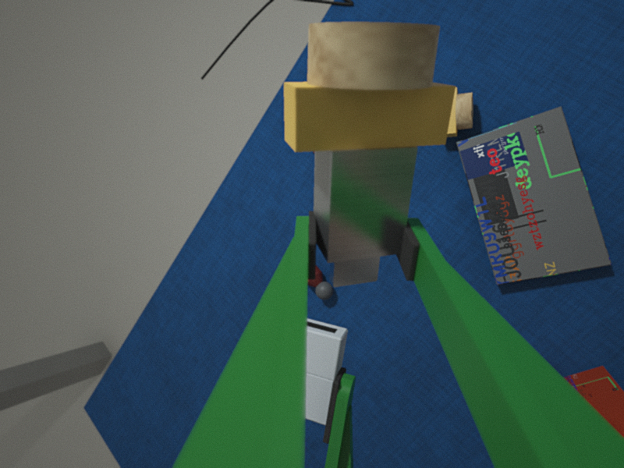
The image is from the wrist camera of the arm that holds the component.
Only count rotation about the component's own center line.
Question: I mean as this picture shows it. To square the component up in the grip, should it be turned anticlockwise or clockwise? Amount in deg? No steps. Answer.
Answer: clockwise, 15°

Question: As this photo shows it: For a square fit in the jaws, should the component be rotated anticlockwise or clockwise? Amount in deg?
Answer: clockwise, 15°

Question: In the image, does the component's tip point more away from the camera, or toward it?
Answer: away
